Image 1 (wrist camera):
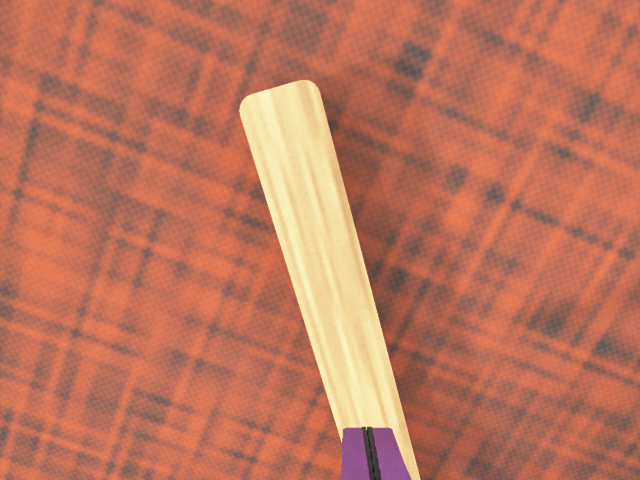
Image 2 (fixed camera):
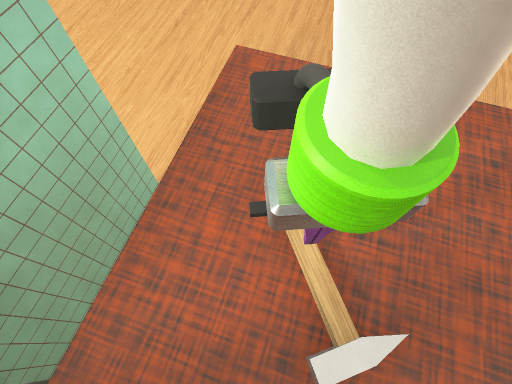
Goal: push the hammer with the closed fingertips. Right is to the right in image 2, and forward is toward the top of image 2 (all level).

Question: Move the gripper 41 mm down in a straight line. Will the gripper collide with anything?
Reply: Yes.
